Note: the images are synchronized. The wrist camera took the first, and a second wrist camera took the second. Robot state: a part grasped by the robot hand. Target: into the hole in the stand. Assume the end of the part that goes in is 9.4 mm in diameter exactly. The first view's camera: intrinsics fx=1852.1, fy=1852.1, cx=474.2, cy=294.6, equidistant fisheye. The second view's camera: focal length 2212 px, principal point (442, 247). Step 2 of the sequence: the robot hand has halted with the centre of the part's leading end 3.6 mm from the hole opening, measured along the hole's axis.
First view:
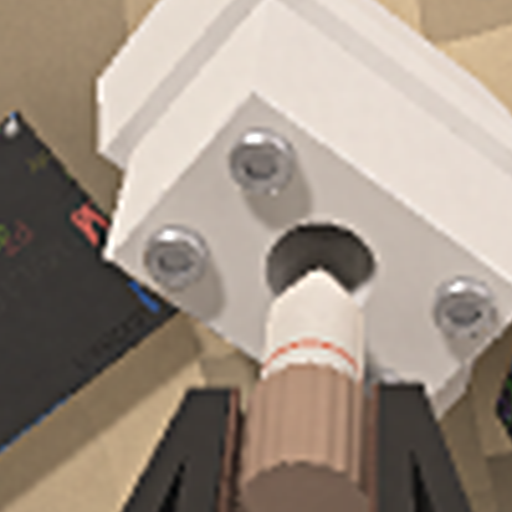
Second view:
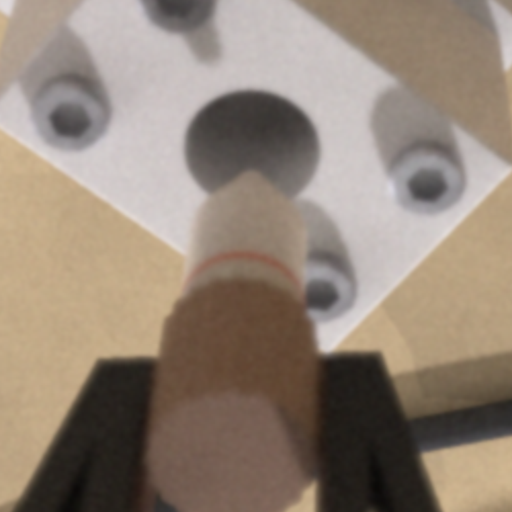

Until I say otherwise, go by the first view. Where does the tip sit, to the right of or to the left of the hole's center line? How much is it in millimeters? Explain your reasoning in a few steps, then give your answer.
Tip at (318, 279), hole at (320, 271)
Gap along the axis ≈ 3.6 mm
Pushed straight in, it lands at (319, 261)
Its miss has a component of 1.4 px left
Scale that way ≈ 9.69 px/mm
Offset = 1.4 / 9.69 = 0.1 mm
=> Left, 0.1 mm
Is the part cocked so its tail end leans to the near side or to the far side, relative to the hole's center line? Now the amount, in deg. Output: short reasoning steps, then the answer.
If it were straight, the part would be seen about 31° from end-on
It's seen about 31° from end-on
Its tail end leans 31 - 31 = 0°
=> 0°
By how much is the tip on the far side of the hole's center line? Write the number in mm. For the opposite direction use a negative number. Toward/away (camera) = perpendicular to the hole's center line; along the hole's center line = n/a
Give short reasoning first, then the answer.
The first view: tip at (318, 279), hole at (320, 271)
The second view: tip at (251, 183), hole at (252, 150)
Let g be the gap along the axis, d the offset away from the first view's camera, and s the offset to the right in the first view
s ≈ -0.1 mm
In the first view it looks 0.9 mm out along the axis: 0.51 g + 0.86 d = 0.9
In the second view it looks 2.7 mm out along the axis: 0.48 g - 0.88 d + 0.01 s = 2.7
Solving: g = 3.6 mm, d = -1.1 mm
=> -1.1
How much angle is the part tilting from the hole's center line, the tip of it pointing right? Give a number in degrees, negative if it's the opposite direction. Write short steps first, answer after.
Tip at (318, 279)
30 mm back along its center line: (306, 455)
If it were straight, that would be at (307, 455)
The difference has a component of 0.3 px left
At about 11.39 px/mm, that's 0.3 / 11.39 = 0.0 mm
Its tail end leans asin(0.0 / 30) = 0° that way
=> 0
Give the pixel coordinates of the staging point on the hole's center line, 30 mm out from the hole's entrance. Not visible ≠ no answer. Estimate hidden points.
(309, 442)
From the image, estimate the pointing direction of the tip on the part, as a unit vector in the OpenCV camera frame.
[-0.04, -0.52, 0.85]
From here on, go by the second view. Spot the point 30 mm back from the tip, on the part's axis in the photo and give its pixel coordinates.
(236, 389)
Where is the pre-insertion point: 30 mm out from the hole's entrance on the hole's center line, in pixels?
(237, 348)
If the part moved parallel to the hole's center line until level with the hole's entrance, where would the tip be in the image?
(253, 162)
